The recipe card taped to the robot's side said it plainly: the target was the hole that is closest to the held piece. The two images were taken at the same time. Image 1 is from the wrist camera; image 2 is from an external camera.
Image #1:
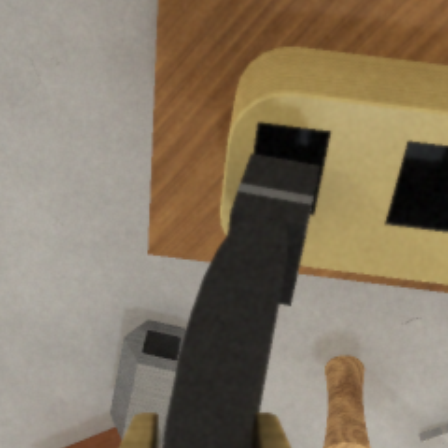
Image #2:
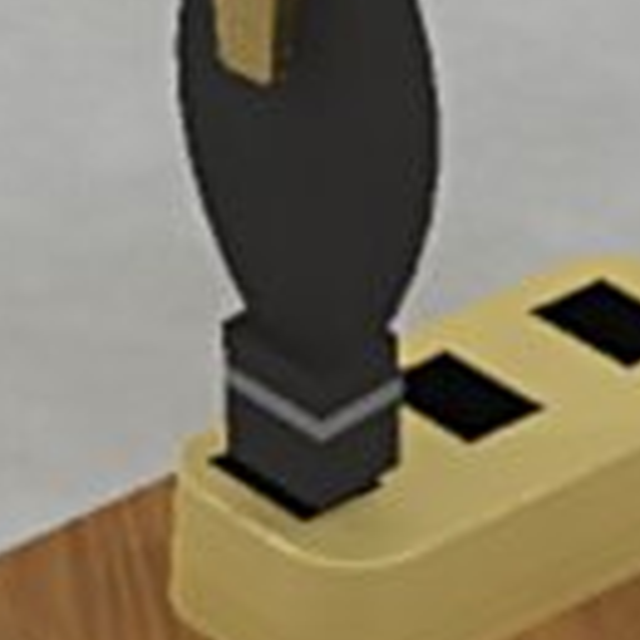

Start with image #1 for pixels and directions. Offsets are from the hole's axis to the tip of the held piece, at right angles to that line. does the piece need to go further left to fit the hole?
no
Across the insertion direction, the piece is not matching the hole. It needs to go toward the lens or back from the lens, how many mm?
Toward the lens, 3.8 mm.
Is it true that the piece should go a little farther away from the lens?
No
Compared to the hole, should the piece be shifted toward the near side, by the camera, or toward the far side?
Toward the near side, 3.8 mm.
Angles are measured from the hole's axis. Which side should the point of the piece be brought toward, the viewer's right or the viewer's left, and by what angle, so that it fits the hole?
The viewer's left, 6°
